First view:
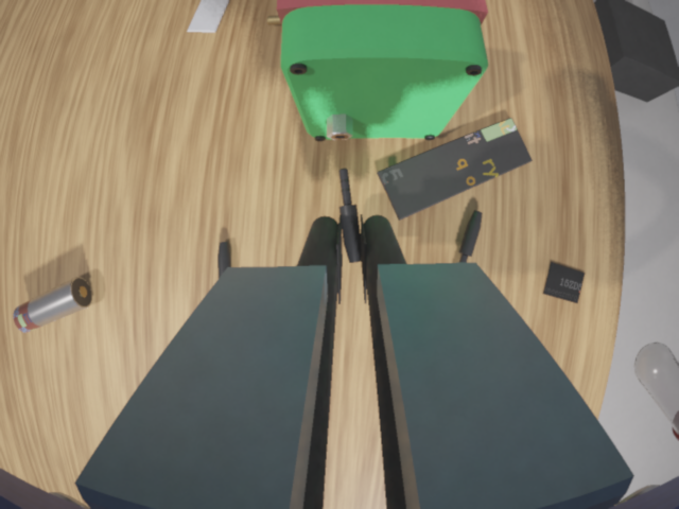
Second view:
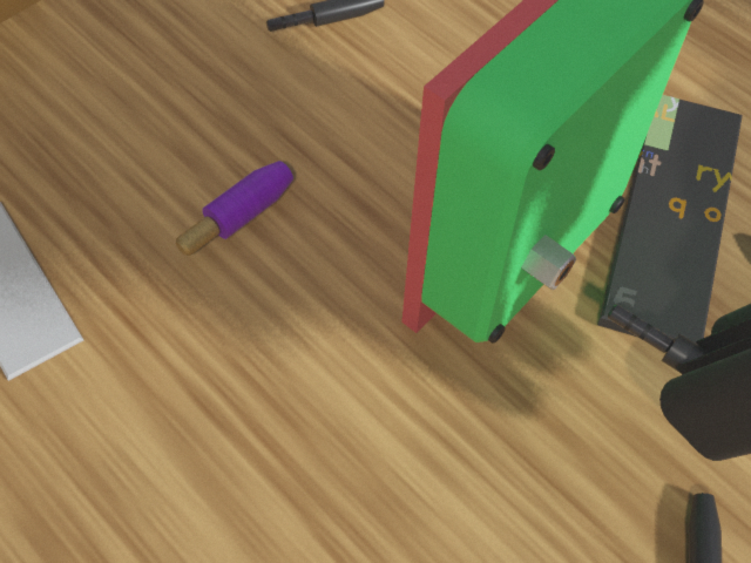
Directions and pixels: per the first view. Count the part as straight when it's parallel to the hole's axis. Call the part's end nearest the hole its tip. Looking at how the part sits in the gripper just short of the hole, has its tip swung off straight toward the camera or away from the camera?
Its tip has swung 4° toward the camera.
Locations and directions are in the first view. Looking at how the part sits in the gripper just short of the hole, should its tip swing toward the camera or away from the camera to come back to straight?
Its tip should swing 4° away from the camera.
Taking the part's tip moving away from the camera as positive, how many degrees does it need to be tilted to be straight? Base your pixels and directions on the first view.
4°
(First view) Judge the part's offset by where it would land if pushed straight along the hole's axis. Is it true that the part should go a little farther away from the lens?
No
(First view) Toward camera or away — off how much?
2.6 mm away from the camera.
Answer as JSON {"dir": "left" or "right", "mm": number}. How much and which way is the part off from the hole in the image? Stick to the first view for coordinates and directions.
{"dir": "right", "mm": 0.9}
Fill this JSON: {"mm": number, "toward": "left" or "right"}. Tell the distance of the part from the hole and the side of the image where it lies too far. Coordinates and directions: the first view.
{"mm": 0.9, "toward": "right"}
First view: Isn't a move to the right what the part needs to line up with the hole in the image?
No
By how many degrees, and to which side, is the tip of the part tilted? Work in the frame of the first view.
6° to the left
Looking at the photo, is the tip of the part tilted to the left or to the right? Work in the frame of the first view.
To the left.
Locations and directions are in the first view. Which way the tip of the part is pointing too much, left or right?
It points too much to the left.
